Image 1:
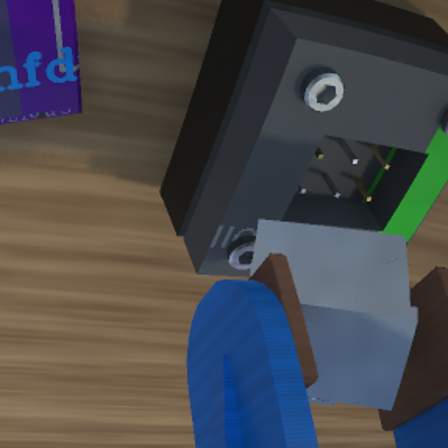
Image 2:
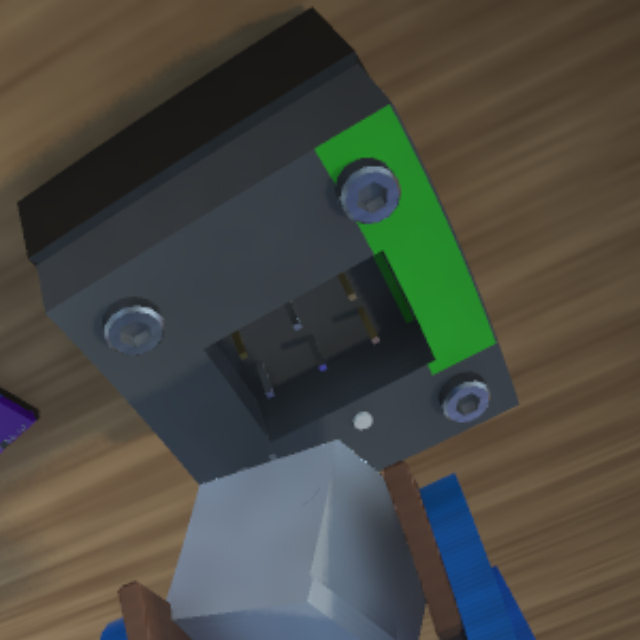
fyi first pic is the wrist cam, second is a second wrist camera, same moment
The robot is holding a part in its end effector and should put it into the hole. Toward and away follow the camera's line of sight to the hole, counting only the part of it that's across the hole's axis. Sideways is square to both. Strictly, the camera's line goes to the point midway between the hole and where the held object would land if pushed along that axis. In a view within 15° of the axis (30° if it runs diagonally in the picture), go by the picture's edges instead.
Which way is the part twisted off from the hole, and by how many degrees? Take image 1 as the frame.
Counterclockwise, 22°
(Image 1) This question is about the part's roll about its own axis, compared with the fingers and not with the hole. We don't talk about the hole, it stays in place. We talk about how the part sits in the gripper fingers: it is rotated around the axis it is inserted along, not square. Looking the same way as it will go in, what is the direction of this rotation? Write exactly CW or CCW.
CCW
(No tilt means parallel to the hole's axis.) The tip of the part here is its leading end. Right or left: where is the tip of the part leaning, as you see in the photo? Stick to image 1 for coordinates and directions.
right
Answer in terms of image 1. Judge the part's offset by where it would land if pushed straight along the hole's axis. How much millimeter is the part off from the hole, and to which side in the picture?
9.3 mm to the left
